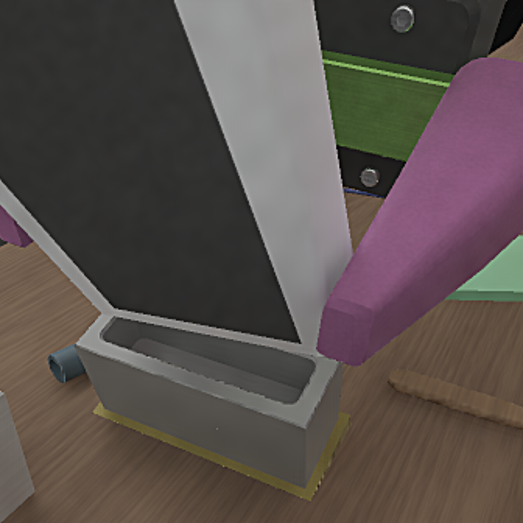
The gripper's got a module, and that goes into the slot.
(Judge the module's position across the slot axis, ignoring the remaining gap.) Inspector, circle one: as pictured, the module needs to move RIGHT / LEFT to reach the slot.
Left

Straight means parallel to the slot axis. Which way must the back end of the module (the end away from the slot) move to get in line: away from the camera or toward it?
Away from the camera

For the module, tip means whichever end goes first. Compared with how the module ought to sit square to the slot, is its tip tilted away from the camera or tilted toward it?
Away from the camera

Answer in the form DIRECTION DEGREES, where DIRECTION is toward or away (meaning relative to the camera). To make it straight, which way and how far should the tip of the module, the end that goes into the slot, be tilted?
toward 10

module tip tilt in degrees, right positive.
13

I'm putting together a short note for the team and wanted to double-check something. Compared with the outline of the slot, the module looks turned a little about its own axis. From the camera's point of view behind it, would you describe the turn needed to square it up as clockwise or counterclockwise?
Clockwise

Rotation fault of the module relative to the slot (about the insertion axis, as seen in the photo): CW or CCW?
CCW

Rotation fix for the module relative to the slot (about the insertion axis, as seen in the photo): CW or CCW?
CW

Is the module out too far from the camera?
No

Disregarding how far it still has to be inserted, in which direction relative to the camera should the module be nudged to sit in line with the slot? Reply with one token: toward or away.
away

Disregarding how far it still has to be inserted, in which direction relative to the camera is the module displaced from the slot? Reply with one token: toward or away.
toward

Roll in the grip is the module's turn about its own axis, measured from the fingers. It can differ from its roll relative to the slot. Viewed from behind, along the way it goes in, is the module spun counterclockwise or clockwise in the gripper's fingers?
counterclockwise
